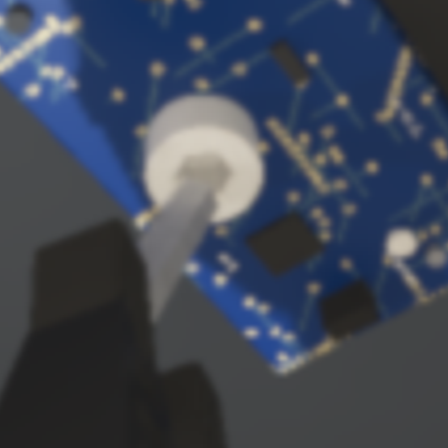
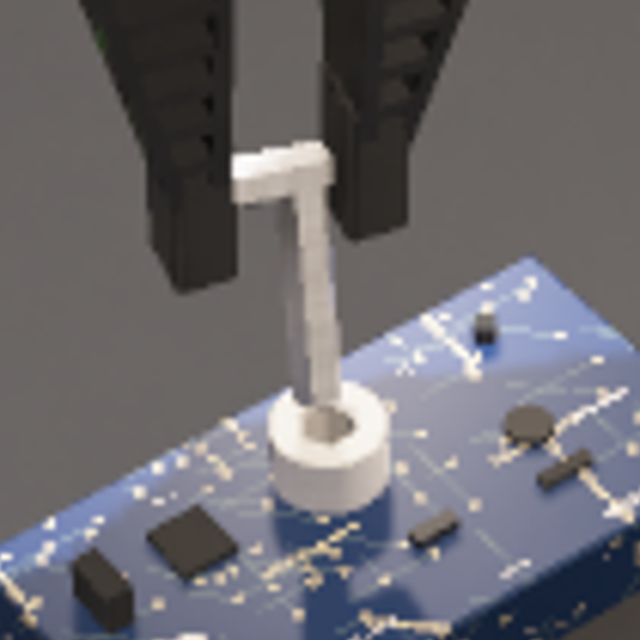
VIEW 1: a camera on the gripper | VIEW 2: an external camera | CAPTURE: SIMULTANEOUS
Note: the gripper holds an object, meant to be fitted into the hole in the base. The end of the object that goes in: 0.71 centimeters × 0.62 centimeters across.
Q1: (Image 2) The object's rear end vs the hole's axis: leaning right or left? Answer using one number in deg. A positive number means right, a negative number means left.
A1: -1

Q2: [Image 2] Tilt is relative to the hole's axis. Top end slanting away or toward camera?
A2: away

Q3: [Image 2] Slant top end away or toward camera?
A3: toward

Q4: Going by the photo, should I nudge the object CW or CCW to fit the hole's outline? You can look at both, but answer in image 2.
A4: Nudge it 14° CCW.

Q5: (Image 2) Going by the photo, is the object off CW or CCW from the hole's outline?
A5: It's off 14° CW.
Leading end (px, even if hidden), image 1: (196, 196)
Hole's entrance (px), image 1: (204, 178)
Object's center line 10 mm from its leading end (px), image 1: (171, 238)
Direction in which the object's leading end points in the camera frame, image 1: [0.41, -0.67, 0.62]
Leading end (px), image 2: (318, 400)
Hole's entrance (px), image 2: (327, 421)
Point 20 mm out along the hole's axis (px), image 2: (321, 316)
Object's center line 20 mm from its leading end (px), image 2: (306, 264)
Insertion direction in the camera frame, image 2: [0.11, 0.70, 0.71]
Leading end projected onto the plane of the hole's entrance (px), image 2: (318, 415)
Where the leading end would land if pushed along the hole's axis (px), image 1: (196, 185)
